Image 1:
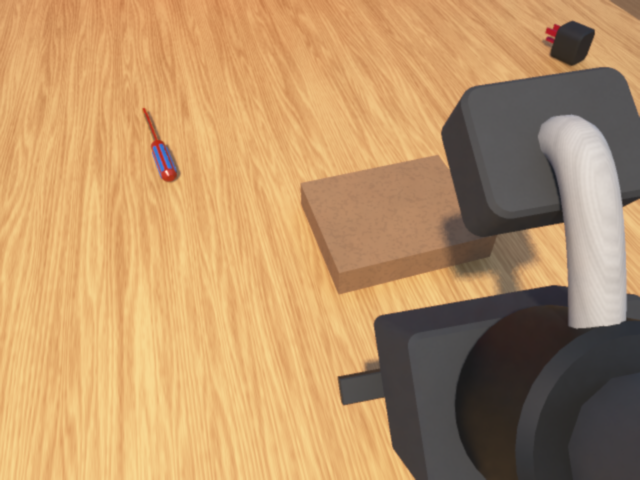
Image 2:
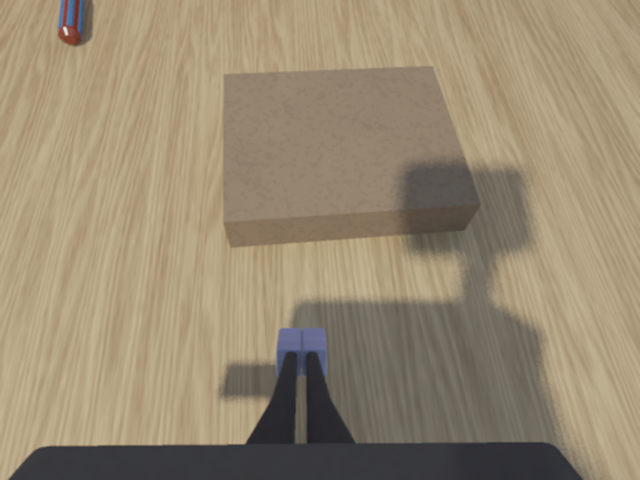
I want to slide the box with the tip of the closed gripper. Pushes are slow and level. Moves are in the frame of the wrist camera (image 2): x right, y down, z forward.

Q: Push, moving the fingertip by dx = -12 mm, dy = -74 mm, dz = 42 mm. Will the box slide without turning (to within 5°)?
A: No
